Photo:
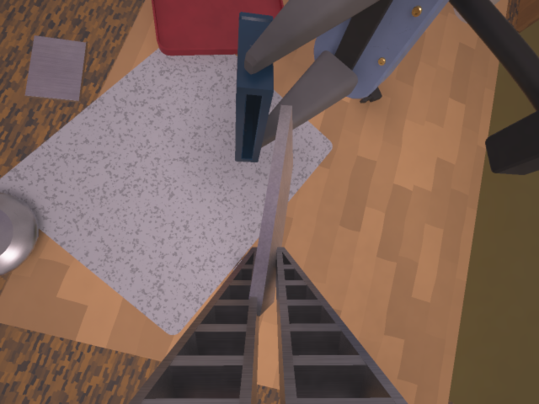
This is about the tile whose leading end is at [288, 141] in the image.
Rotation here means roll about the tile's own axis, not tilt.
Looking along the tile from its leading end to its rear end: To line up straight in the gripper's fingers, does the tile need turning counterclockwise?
yes
